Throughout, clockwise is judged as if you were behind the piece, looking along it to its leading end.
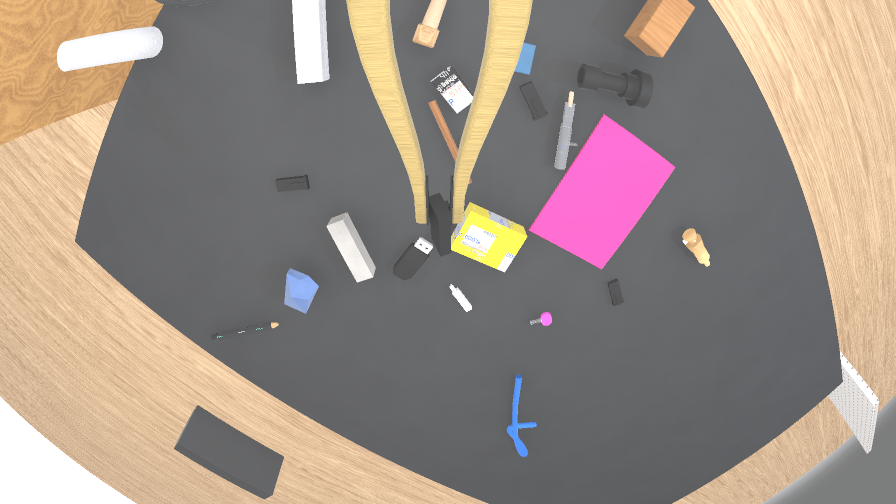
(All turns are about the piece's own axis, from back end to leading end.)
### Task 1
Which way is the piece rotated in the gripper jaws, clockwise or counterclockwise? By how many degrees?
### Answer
Counterclockwise, 22°
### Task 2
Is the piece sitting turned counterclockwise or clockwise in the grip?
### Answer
Counterclockwise
